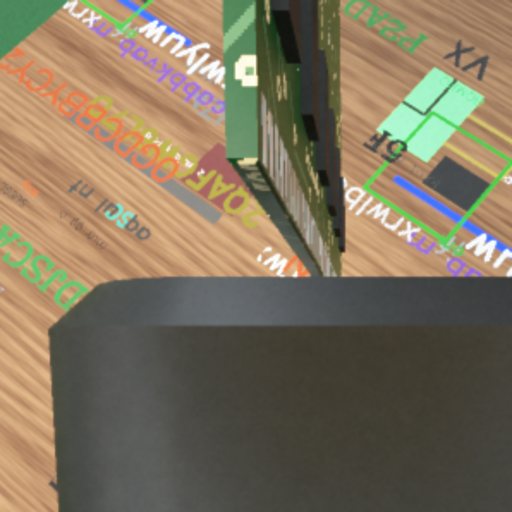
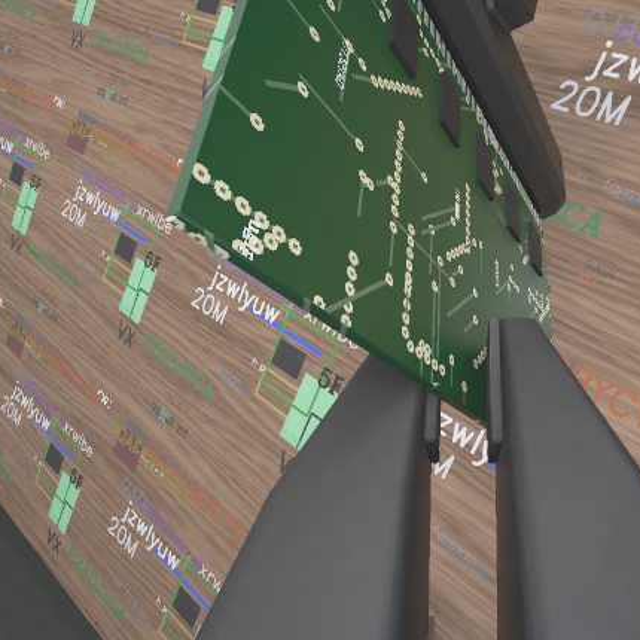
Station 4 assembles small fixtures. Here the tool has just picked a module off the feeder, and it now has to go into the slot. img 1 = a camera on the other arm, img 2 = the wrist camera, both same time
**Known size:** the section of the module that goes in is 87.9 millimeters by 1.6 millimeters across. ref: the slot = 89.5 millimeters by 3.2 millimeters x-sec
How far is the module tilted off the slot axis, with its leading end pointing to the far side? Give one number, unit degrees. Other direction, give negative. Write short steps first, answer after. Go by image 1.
Leading end at (319, 280)
30 mm back along its center line: (316, 28)
If it were straight, that would be at (316, 27)
The difference has a component of 0.7 px to the far side
At about 4.66 px/mm, that's 0.7 / 4.66 = 0.2 mm
Its tail end leans asin(0.2 / 30) = 0° that way
So: 0
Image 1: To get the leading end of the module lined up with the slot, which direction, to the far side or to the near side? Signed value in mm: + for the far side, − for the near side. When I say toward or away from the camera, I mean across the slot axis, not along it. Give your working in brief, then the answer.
Image 1: leading end at (319, 280), slot at (330, 332)
Image 2: leading end at (464, 88), slot at (464, 78)
Let g be the gap along the axis, d the offset away from image 1's camera, and s the offset to the right in image 1
s ≈ -1.4 mm
In image 1 it looks 6.5 mm out along the axis: 1.0 g - 0.04 d = 6.5
In image 2 it looks 1.7 mm out along the axis: 0.57 g + 0.7 d + 0.43 s = 1.7
Solving: g = 6.4 mm, d = -1.9 mm
So: 1.9
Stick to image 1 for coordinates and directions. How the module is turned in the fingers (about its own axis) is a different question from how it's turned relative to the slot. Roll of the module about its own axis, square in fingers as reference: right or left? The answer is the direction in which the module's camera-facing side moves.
Right
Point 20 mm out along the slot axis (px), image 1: (328, 174)
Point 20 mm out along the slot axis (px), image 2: (463, 147)
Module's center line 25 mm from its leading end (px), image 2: (464, 183)
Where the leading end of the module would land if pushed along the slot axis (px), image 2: (464, 67)
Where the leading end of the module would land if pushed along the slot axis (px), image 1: (319, 331)
